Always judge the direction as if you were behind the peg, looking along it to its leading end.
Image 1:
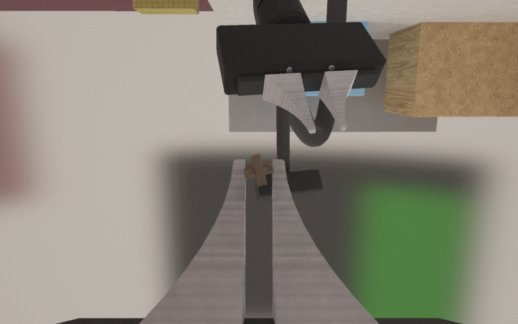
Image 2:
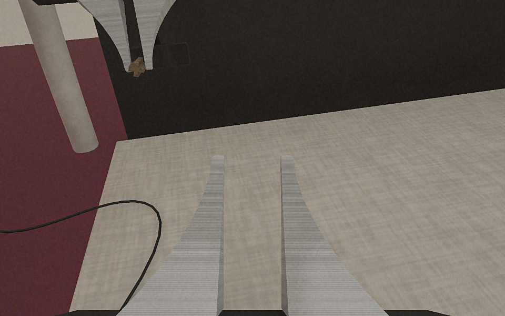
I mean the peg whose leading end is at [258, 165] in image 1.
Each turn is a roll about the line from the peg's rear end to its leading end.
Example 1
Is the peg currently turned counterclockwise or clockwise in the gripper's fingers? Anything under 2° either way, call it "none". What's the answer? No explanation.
Counterclockwise
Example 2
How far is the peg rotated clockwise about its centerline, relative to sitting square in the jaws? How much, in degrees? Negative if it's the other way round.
-14
